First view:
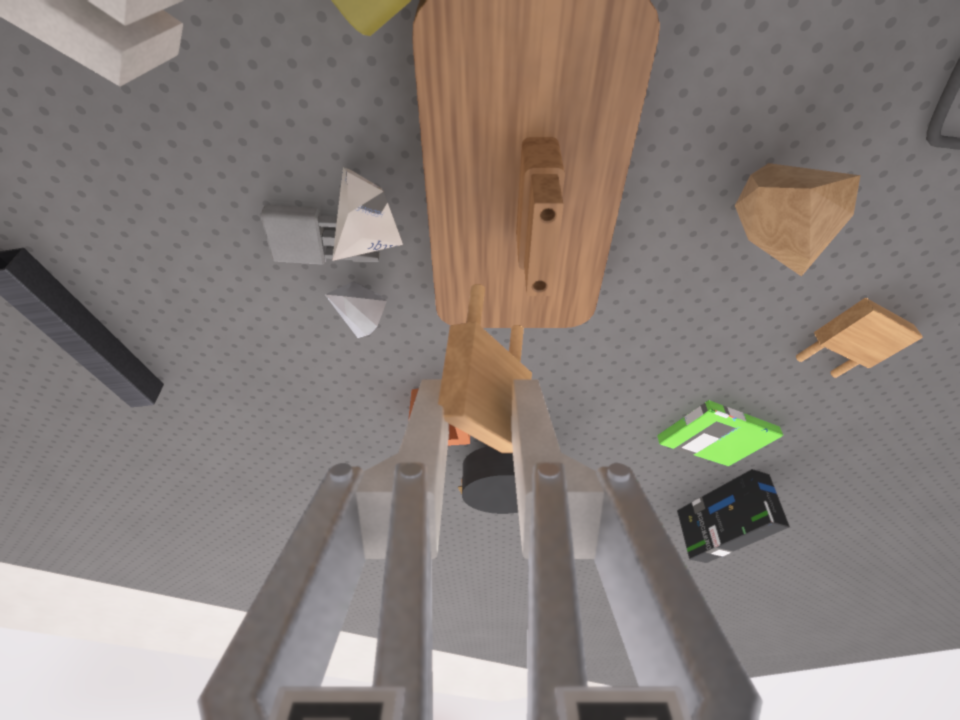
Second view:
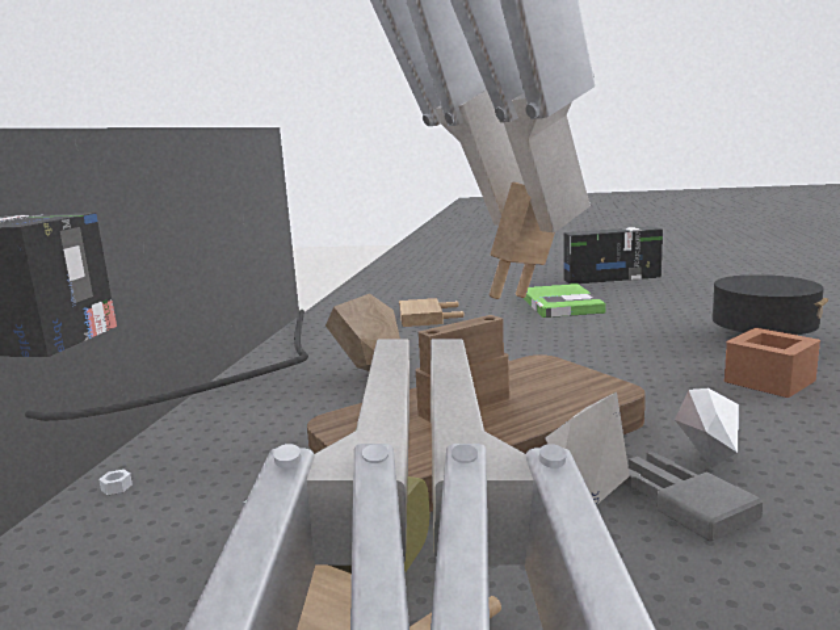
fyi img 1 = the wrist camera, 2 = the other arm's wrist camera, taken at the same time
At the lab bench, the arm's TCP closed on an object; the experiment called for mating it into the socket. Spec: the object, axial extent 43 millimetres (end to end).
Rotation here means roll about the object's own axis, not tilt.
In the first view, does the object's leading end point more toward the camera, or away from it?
Away
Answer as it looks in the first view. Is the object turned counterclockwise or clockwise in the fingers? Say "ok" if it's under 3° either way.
Counterclockwise
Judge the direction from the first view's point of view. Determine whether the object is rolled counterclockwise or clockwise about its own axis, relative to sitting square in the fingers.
Counterclockwise
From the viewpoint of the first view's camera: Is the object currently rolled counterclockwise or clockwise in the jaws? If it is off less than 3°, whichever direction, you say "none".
Counterclockwise
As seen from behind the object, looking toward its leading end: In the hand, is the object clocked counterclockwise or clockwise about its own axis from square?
Counterclockwise
